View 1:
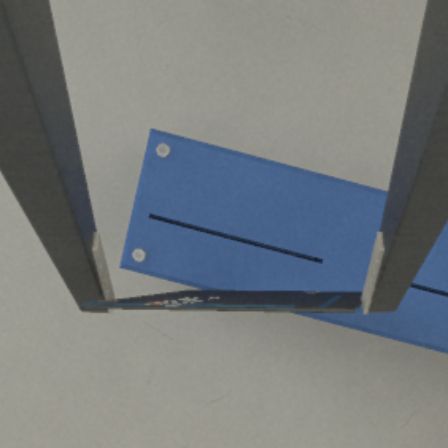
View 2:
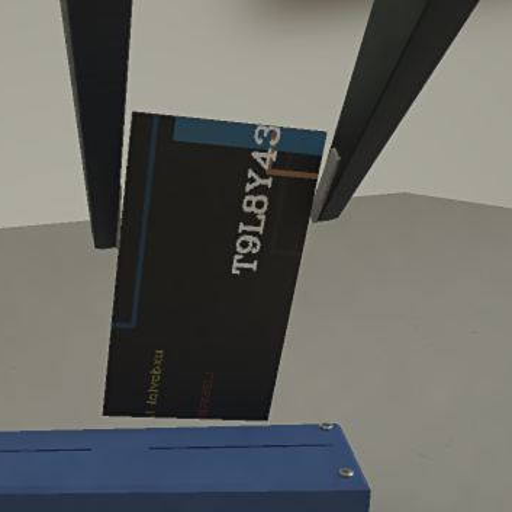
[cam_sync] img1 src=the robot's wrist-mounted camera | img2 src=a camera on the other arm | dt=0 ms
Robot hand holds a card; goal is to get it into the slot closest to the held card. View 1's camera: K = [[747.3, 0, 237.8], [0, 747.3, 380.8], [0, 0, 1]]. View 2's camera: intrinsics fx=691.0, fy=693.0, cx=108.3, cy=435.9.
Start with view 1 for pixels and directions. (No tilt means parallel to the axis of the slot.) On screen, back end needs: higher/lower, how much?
Lower, 2°

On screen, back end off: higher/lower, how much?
Higher, 2°

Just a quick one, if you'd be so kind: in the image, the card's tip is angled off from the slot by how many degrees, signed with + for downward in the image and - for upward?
+2°

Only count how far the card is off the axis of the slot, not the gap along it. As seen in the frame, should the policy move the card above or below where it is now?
Above

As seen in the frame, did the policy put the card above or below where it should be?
Below

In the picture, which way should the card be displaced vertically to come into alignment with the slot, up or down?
Up

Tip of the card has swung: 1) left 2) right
2

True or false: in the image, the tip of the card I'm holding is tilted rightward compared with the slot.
True

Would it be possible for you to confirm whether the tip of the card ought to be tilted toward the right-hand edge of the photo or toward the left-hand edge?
It ought to be tilted toward the left-hand edge.

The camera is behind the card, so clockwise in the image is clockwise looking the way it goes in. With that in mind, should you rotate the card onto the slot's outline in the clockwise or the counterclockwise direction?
Rotate it in the clockwise direction.

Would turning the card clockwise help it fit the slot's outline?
Yes.

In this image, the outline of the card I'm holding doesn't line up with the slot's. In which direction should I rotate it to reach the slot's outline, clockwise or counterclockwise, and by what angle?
Clockwise, 15°.

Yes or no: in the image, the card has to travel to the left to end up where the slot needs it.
Yes

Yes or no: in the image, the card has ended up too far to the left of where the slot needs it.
No

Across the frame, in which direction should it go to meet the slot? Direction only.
left
